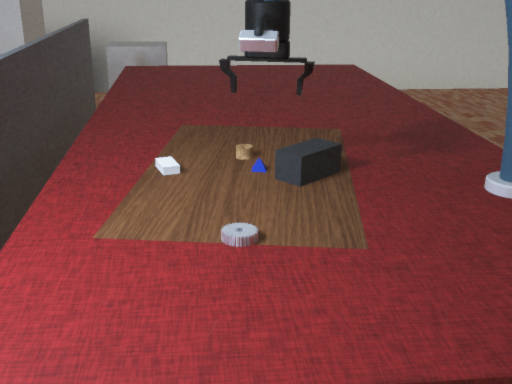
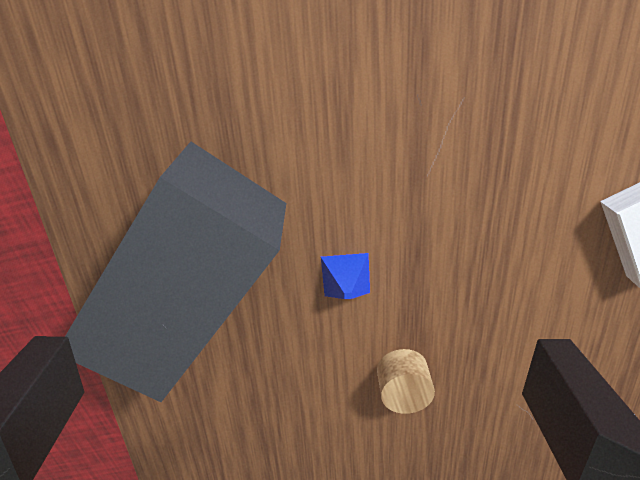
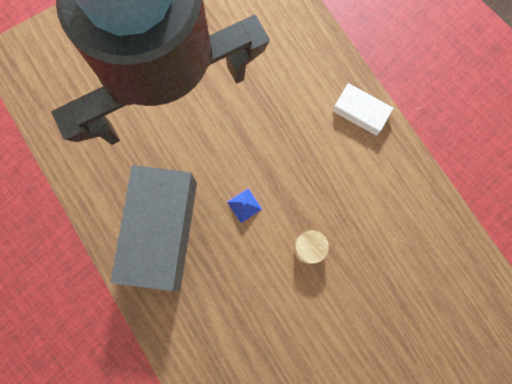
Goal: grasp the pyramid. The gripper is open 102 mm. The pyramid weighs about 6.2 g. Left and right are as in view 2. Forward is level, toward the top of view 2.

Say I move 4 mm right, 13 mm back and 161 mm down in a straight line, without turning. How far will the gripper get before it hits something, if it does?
About 108 mm
